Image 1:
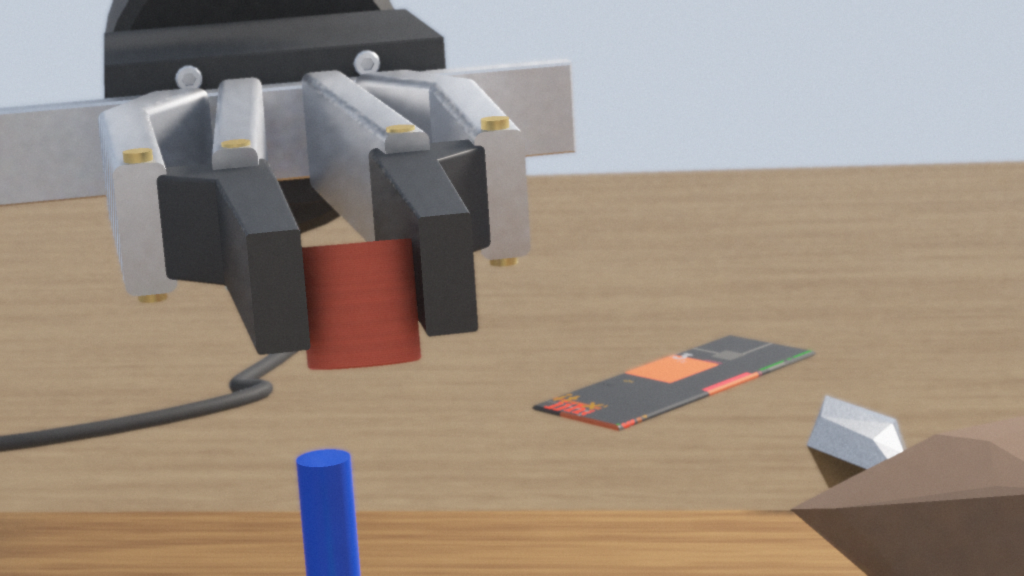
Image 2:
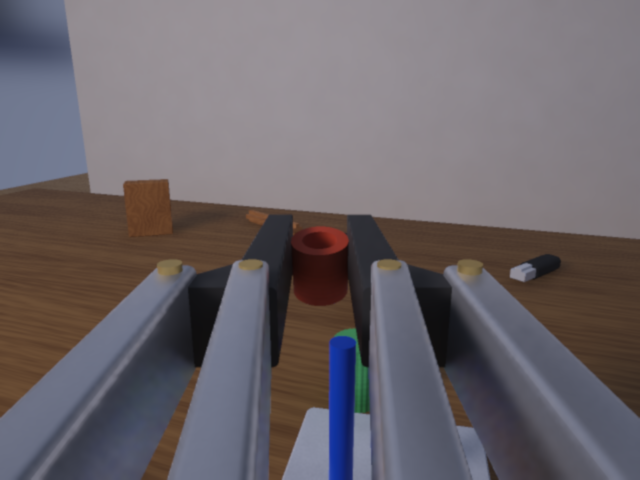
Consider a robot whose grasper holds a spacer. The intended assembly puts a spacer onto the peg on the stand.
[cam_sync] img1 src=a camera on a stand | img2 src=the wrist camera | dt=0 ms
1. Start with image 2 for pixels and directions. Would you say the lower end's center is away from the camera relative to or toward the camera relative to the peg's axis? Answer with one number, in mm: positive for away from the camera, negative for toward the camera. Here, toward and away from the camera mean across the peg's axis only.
4.4
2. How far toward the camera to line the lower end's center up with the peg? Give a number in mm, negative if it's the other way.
4.4
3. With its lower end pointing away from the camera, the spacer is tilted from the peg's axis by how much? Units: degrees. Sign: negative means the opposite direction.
13
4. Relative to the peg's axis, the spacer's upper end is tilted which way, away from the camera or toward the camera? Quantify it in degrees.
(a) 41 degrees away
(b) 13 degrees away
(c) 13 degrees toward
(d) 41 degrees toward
c
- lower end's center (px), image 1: (364, 364)
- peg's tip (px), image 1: (323, 457)
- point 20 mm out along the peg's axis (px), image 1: (311, 320)
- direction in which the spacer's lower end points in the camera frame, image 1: [0.08, 1.00, 0.02]
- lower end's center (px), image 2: (320, 290)
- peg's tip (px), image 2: (342, 342)
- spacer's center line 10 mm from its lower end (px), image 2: (320, 260)
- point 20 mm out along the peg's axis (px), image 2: (343, 277)
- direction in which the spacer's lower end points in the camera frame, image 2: [0.02, 0.87, 0.50]
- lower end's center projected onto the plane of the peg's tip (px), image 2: (320, 334)
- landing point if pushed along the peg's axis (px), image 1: (372, 462)
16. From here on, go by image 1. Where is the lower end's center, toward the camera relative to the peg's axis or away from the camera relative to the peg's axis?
toward
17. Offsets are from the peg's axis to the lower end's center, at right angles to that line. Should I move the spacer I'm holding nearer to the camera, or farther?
I should move it farther.
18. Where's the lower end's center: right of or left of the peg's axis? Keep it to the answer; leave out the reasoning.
right
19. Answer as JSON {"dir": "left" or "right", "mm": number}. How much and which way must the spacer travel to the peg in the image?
{"dir": "left", "mm": 6.8}
